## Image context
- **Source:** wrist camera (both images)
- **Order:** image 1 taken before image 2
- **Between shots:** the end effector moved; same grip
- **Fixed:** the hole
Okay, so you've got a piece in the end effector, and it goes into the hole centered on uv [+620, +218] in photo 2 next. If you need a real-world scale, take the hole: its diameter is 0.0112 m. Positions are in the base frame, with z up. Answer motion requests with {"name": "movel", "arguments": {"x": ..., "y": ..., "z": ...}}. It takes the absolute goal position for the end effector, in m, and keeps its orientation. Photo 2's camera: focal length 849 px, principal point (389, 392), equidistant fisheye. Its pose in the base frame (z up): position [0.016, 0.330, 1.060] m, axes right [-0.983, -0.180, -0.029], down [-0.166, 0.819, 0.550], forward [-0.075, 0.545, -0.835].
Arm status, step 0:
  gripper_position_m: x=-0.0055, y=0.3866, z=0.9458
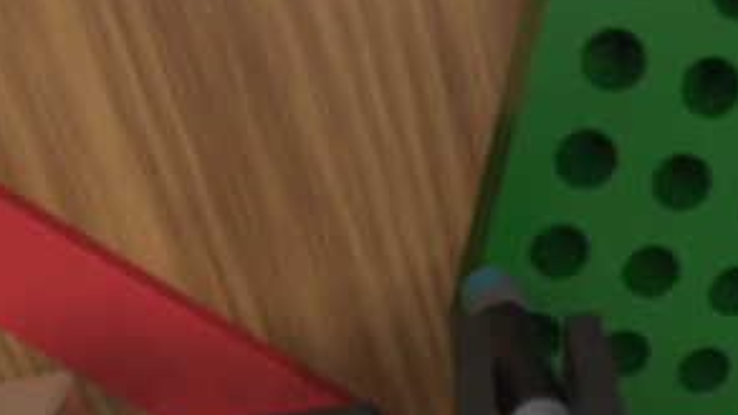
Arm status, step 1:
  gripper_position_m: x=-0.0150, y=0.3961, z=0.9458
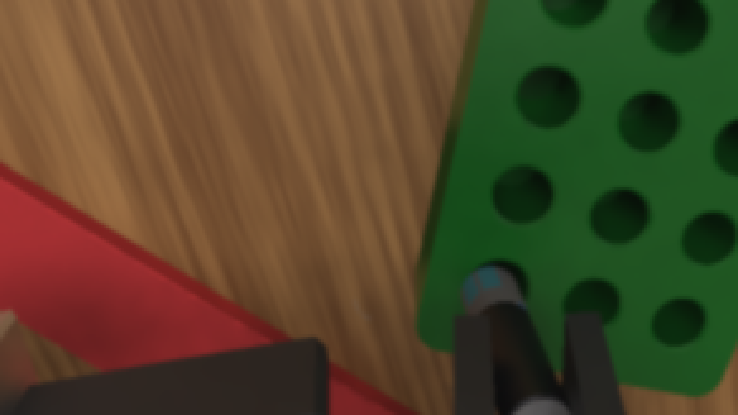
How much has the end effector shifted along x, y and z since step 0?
x=-0.0095, y=0.0095, z=0.0000

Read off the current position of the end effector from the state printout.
x=-0.0150, y=0.3961, z=0.9458
